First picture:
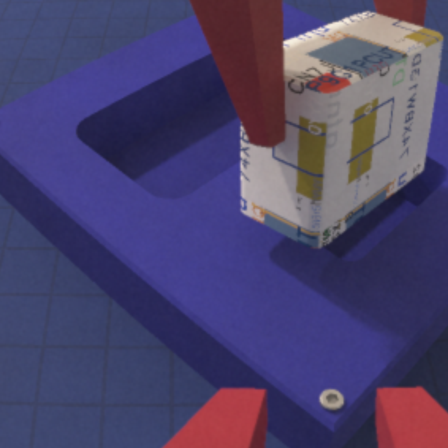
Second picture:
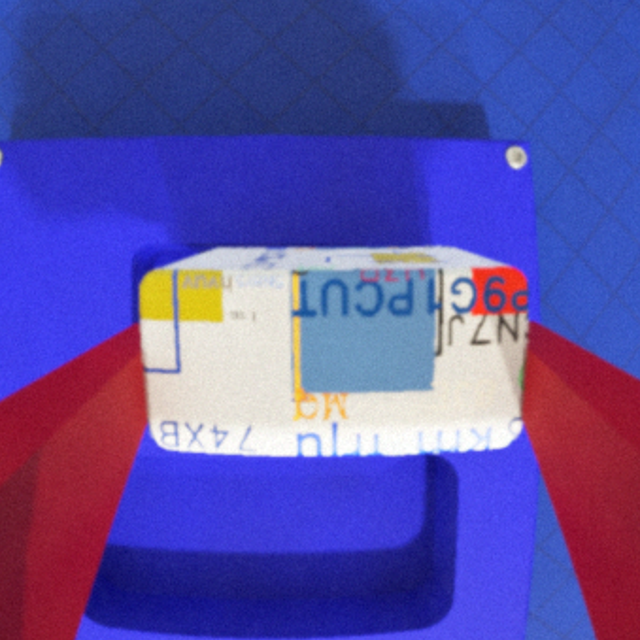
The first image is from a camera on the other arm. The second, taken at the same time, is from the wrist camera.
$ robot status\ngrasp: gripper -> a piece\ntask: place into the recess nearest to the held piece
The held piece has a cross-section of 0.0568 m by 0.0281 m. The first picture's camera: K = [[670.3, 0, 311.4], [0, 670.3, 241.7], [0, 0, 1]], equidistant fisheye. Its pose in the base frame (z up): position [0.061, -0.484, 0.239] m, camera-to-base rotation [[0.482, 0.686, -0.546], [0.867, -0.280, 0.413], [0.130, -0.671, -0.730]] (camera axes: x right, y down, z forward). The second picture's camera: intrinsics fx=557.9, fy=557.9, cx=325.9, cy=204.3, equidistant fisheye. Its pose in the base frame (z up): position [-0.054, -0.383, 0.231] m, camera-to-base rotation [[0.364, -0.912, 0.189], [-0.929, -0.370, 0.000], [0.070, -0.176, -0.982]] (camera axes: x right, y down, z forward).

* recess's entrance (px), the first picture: (368, 189)
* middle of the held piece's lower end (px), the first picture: (338, 189)
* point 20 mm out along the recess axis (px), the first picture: (380, 141)
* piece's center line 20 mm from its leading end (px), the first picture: (343, 128)
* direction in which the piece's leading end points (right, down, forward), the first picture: [-0.05, 0.79, 0.61]
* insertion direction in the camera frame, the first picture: [-0.13, 0.67, 0.73]
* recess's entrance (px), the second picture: (252, 308)
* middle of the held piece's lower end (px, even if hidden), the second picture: (334, 311)
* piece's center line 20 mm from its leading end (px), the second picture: (334, 330)
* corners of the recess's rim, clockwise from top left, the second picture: (132, 242), (375, 243), (377, 371), (131, 370)
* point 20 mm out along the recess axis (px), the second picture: (245, 309)
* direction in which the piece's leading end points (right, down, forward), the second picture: [0.01, 0.01, 1.00]
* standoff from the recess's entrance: 12 mm
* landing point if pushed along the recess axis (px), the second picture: (330, 310)
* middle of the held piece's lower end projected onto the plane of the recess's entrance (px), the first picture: (331, 217)

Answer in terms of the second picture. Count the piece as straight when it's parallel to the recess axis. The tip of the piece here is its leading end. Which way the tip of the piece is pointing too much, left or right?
It points too much to the right.

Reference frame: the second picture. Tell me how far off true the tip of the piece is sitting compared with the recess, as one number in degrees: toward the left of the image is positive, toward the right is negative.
-5°

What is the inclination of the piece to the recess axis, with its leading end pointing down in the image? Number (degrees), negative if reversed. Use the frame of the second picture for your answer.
-10

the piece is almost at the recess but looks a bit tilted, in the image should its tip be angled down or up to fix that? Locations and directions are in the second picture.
its tip should be angled down.

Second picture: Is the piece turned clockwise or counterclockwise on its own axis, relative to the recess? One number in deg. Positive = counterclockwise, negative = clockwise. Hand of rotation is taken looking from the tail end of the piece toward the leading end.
0

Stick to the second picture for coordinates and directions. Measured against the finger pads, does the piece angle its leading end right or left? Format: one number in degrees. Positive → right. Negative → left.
0

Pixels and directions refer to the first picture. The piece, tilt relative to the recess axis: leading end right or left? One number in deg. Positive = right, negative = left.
6
